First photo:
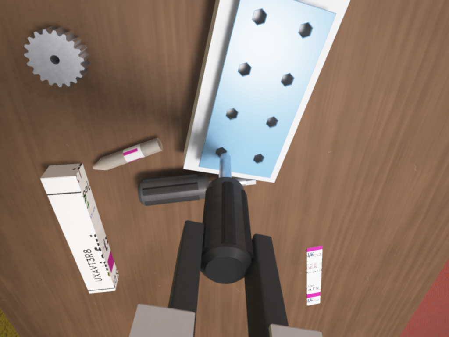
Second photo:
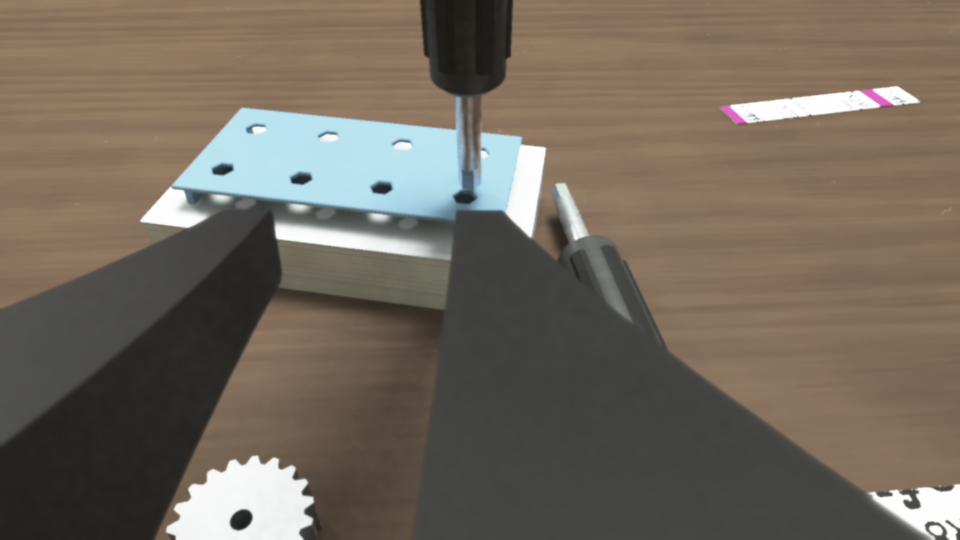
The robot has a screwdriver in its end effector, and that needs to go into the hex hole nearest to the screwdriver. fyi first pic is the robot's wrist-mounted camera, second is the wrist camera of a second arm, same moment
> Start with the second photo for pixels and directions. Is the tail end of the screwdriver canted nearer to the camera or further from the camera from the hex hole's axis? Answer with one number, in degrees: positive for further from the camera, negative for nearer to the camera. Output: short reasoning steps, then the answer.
Tip at (469, 183)
50 mm back along its center line: (467, 64)
If it were straight, that would be at (471, 56)
The difference has a component of 7.9 px nearer to the camera
At about 1.36 px/mm, that's 7.9 / 1.36 = 5.8 mm
Its tail end leans asin(5.8 / 50) = 7° that way, so its tip points further from the camera
Answer: -7

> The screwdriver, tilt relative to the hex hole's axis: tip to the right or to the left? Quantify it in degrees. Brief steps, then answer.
Tip at (469, 183)
50 mm back along its center line: (467, 64)
If it were straight, that would be at (471, 56)
The difference has a component of 3.7 px to the left
At about 3.11 px/mm, that's 3.7 / 3.11 = 1.2 mm
Its tail end leans asin(1.2 / 50) = 1° that way, so its tip points to the right
Answer: Right, 1°

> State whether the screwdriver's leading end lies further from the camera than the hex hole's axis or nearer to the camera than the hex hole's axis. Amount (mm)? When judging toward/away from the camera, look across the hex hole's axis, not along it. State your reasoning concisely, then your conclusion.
The second photo: tip at (469, 183), hex hole at (464, 196)
The first photo: tip at (225, 157), hex hole at (221, 152)
Let g be the gap along the axis, d the offset away from the second photo's camera, and s the offset to the right in the second photo
s ≈ 1.9 mm
In the second photo it looks 5.0 mm out along the axis: 0.81 g + 0.59 d = 5.0
In the first photo it looks 2.3 mm across the axis (right is positive): 0.97 d - 0.25 s = 2.3
Solving: g = 4.1 mm, d = 2.9 mm
Answer: Further, 2.9 mm

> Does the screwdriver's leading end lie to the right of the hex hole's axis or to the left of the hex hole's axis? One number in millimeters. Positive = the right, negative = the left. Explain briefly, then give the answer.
Tip at (469, 183), hex hole at (464, 196)
Gap along the axis ≈ 4.1 mm
Pushed straight in, it lands at (469, 192)
Its miss has a component of 5.0 px to the right
Scale that way ≈ 2.63 px/mm
Offset = 5.0 / 2.63 = 1.9 mm
Answer: +1.9

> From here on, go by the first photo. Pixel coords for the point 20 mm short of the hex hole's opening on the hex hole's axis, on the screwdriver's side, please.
(223, 166)

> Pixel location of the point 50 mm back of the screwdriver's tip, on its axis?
(225, 195)

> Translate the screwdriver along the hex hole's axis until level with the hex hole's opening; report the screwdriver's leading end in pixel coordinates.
(224, 154)

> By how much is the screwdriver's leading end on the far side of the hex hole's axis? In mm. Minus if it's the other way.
+2.6

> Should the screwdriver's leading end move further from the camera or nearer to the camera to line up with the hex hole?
Nearer

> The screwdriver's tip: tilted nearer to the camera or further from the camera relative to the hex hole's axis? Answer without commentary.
Further

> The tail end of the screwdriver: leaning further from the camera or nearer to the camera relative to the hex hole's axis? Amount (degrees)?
Nearer, 3°
